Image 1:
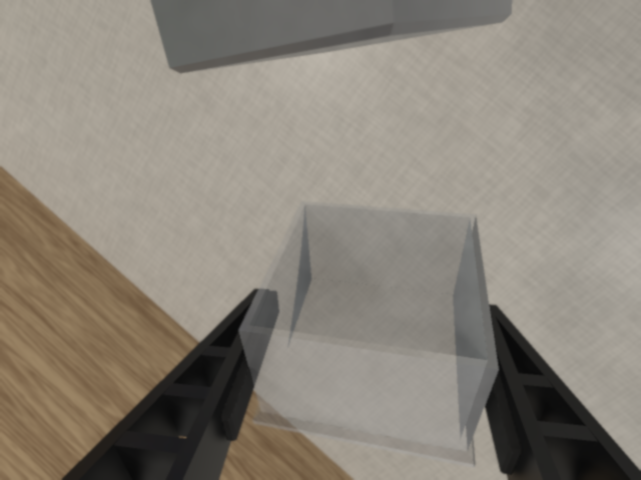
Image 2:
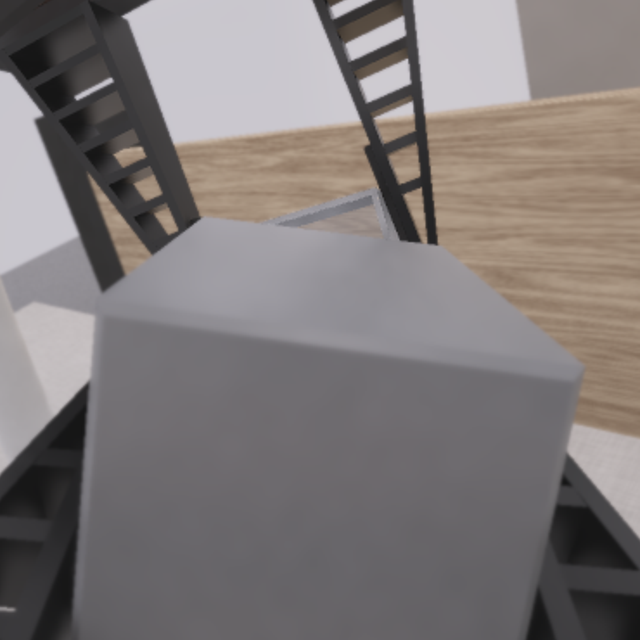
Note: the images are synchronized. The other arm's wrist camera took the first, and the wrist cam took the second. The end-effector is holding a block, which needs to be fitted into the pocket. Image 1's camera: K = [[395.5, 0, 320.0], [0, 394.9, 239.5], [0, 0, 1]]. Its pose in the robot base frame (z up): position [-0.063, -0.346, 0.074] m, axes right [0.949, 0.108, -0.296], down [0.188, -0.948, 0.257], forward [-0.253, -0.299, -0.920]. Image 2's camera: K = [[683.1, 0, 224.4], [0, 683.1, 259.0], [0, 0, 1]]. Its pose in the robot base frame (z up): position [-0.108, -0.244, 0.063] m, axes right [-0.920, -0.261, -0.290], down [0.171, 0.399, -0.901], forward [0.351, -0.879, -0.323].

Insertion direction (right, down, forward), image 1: [0.05, 0.79, 0.61]
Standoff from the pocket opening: 38 mm
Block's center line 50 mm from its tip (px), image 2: x=301, y=514
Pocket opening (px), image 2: x=309, y=306
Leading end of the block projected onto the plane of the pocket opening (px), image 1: x=347, y=248
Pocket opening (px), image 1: x=374, y=263
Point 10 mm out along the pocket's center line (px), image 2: x=299, y=310
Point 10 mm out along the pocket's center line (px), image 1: x=376, y=221
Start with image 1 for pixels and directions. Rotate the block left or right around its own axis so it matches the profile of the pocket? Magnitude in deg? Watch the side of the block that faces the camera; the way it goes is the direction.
Right, 24°
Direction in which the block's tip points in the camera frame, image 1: [0.14, 0.90, 0.41]
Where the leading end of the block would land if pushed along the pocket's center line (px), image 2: x=341, y=317
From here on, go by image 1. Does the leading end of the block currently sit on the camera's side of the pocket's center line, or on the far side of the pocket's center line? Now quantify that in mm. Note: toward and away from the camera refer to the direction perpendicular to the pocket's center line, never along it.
Far side, 5 mm
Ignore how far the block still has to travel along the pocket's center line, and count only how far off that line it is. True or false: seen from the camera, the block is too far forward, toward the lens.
False
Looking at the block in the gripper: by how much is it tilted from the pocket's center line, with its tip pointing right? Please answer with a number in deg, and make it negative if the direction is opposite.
6
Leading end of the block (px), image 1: x=344, y=47
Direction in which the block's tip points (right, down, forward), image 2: [0.12, -0.18, 0.98]
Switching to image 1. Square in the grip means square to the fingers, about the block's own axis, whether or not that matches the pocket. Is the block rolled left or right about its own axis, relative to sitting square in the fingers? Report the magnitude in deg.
Left, 5°
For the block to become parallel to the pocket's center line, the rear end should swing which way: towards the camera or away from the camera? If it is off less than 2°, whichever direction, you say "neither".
Towards
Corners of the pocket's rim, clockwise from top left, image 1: x=305, y=204, x=470, y=217, x=487, y=360, x=249, y=325
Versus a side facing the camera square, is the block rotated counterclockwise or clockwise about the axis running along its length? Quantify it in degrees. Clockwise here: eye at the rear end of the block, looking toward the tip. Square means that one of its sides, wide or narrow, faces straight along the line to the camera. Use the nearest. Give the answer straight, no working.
Clockwise, 35°
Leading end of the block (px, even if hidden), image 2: x=305, y=342
